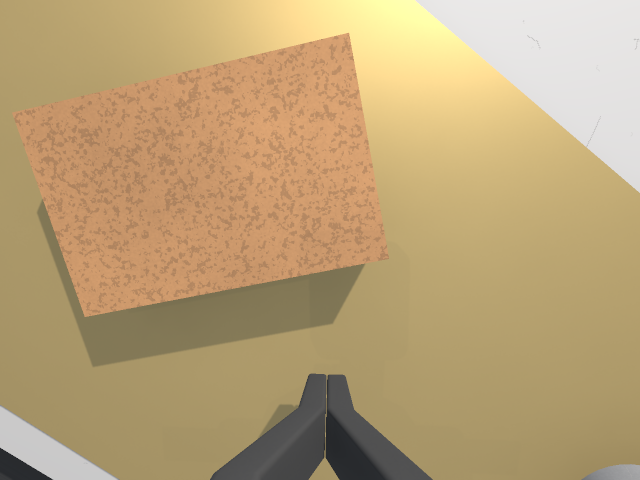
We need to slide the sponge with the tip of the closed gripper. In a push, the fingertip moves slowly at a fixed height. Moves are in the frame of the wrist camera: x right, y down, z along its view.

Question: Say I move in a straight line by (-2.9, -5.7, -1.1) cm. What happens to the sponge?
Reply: It slides along with almost no turn.

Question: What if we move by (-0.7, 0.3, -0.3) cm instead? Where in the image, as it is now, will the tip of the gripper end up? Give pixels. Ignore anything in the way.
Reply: (306, 411)

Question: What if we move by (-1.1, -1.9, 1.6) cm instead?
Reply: (296, 330)

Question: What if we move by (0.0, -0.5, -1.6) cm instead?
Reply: (327, 404)

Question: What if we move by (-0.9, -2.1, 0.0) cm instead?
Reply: (299, 335)

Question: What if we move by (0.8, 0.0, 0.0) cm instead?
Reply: (349, 398)

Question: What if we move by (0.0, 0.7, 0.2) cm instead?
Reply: (326, 414)
